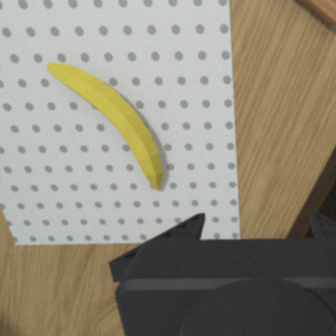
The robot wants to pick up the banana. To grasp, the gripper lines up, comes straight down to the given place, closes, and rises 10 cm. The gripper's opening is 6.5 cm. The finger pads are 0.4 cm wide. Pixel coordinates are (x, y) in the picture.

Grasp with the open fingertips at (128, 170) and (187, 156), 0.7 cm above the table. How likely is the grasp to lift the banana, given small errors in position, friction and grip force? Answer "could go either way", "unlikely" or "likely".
likely
